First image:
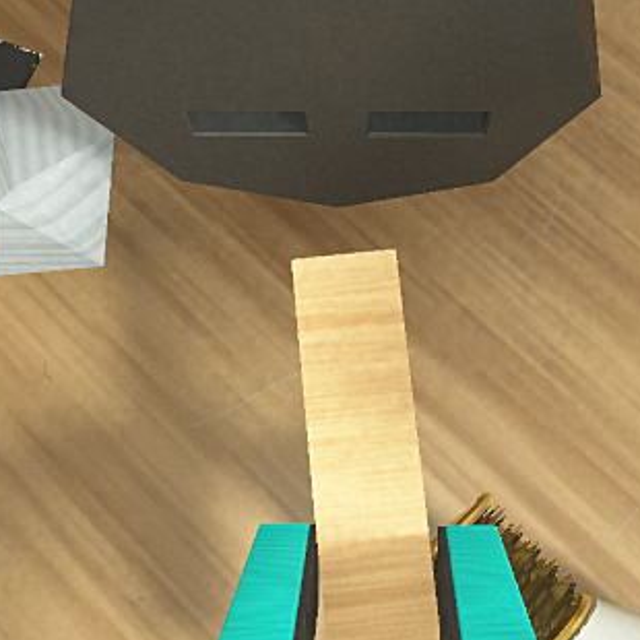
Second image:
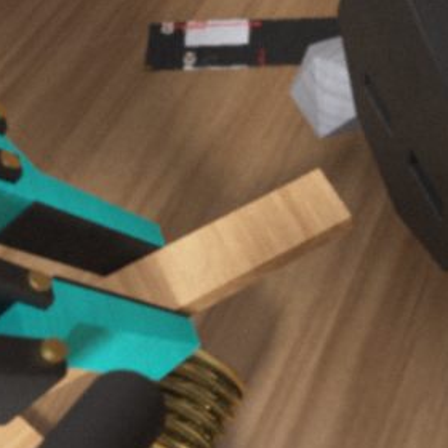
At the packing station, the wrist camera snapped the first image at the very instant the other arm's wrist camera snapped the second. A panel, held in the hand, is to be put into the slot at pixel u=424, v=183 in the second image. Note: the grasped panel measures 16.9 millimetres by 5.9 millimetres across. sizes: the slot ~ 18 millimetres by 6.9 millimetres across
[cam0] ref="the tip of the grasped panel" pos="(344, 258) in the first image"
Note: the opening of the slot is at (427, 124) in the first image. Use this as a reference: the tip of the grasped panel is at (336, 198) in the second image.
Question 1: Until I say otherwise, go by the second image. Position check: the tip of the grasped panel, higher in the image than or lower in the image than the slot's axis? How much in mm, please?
3.8 mm higher
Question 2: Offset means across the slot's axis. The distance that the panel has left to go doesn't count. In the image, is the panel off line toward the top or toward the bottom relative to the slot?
Toward the top
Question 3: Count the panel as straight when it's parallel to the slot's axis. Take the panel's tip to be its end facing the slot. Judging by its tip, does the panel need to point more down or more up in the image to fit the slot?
down
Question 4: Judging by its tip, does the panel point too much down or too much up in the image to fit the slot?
up
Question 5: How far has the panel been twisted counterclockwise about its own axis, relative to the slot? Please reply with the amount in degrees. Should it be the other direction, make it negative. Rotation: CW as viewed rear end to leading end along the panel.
1
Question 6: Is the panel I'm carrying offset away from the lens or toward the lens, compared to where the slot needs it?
It's offset away from the lens.
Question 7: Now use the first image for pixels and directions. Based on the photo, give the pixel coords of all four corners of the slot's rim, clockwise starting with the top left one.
(370, 113), (488, 113), (482, 135), (370, 135)
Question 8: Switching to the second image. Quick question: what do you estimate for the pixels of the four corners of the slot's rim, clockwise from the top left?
(409, 147), (442, 203), (440, 220), (408, 164)
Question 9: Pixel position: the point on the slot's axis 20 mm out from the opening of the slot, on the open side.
(346, 211)
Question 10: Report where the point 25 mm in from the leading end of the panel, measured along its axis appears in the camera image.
(246, 245)
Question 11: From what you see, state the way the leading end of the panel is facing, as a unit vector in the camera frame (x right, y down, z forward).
[0.85, -0.45, 0.27]
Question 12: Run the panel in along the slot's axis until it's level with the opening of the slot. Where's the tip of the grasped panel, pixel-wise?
(400, 175)
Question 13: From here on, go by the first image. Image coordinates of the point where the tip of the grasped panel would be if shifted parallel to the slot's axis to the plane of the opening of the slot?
(345, 162)
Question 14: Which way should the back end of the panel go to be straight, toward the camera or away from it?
Toward the camera, by 5°.
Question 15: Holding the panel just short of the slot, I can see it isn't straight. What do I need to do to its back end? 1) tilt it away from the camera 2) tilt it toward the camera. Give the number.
2
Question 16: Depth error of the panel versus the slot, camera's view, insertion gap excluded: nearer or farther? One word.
farther
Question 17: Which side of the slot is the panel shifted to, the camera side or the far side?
The far side, 12.8 mm.
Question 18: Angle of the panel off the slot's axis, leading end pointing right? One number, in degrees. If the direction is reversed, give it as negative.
-6
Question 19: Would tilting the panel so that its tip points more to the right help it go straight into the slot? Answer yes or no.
yes
